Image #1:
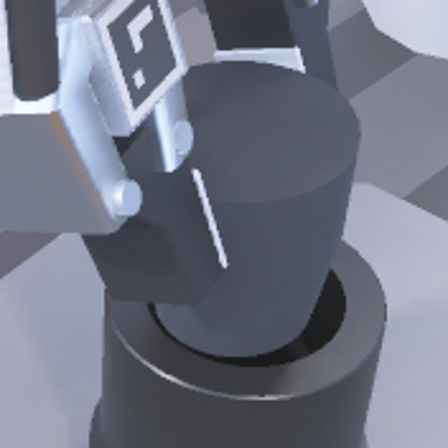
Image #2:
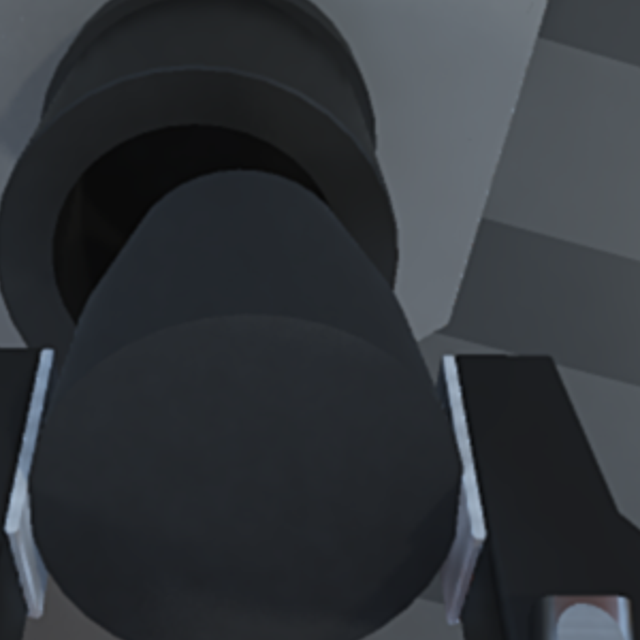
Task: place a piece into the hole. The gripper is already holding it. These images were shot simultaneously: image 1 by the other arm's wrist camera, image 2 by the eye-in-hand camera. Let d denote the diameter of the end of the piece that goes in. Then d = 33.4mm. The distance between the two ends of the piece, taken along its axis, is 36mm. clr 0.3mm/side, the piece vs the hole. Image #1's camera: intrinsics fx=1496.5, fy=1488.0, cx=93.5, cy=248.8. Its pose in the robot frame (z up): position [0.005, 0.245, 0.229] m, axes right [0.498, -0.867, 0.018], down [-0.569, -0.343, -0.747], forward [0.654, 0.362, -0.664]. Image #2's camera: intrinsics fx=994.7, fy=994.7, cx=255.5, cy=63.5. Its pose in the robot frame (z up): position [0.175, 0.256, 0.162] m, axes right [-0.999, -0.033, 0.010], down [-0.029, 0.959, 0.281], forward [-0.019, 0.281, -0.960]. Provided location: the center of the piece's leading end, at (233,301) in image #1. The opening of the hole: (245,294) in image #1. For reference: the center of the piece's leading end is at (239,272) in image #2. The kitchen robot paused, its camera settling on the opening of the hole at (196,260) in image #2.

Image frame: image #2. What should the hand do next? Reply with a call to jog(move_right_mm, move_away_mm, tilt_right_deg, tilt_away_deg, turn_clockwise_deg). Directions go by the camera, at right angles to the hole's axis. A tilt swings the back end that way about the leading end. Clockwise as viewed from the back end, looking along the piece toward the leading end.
jog(-5.1, 0.1, -1, -2, 0)
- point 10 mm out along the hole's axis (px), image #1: (250,251)
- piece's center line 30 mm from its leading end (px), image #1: (240,159)
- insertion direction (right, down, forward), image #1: [-0.02, 0.75, 0.66]
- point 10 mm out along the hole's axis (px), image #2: (192,303)
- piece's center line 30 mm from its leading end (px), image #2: (245,451)
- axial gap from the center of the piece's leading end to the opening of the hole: 2.7 mm
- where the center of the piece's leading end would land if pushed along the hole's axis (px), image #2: (240,261)
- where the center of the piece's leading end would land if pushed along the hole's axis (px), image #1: (232,312)
